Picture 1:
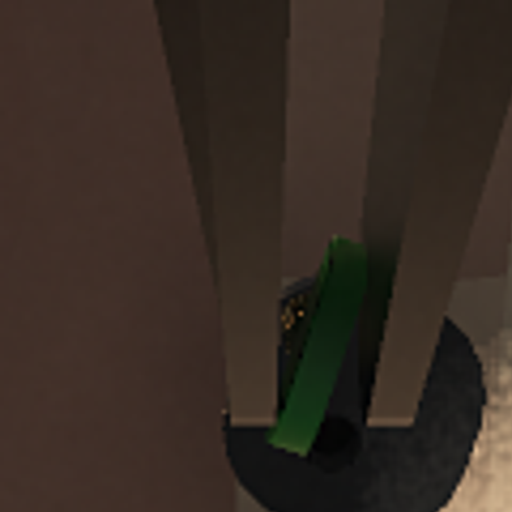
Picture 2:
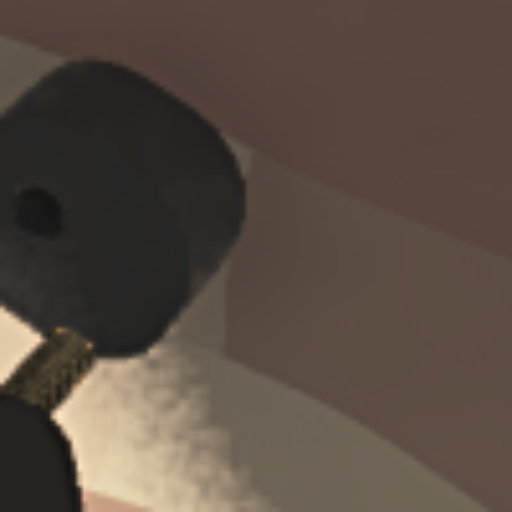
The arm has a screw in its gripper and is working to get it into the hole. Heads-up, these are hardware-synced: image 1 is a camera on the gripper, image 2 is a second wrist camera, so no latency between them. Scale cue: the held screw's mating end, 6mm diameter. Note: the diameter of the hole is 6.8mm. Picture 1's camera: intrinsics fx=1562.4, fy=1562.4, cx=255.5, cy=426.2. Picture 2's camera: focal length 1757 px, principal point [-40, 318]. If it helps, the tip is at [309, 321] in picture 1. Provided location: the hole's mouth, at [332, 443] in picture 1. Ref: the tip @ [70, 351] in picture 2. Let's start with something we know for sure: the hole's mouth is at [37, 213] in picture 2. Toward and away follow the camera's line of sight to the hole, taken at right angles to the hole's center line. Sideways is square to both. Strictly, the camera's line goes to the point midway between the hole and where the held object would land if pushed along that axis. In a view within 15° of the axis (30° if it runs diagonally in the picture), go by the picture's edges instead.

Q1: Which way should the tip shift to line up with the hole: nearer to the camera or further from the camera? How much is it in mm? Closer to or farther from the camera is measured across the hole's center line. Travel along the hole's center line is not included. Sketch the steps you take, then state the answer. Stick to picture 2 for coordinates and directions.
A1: Tip at [70, 351], hole at [37, 213]
Gap along the axis ≈ 22.6 mm
Pushed straight in, it lands at [173, 237]
Its miss has a component of 76.3 px nearer to the camera
Scale that way ≈ 6.54 px/mm
Offset = 76.3 / 6.54 = 11.7 mm
Answer: further, 11.7 mm
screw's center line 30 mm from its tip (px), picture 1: [321, 354]
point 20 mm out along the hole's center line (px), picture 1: [341, 475]
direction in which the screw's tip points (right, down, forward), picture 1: [0.00, -0.16, 0.99]
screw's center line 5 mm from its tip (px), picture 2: [45, 379]
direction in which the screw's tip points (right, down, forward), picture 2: [0.53, -0.53, 0.66]
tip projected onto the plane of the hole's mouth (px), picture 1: [303, 303]
